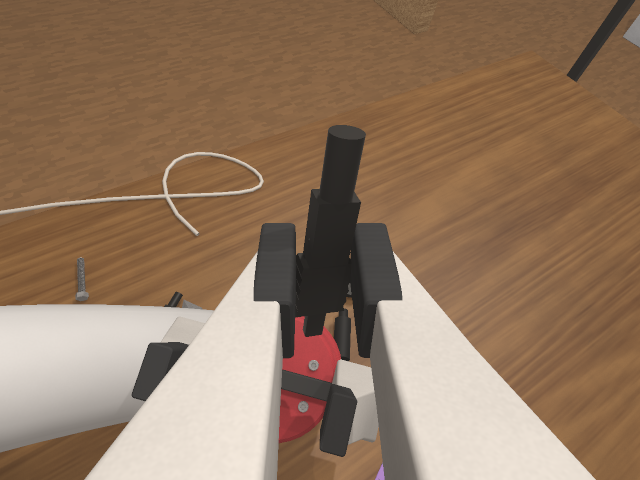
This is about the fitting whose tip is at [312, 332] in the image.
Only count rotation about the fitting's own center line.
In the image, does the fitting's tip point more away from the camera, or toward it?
away
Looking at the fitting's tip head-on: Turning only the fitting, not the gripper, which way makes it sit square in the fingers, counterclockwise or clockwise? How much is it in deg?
counterclockwise, 15°
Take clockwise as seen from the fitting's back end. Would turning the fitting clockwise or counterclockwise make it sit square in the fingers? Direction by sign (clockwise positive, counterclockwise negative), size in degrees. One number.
15
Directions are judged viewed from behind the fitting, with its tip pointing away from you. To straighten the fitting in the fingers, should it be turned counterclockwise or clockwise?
clockwise
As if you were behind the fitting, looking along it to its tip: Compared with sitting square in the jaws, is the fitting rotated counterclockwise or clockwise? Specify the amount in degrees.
counterclockwise, 15°
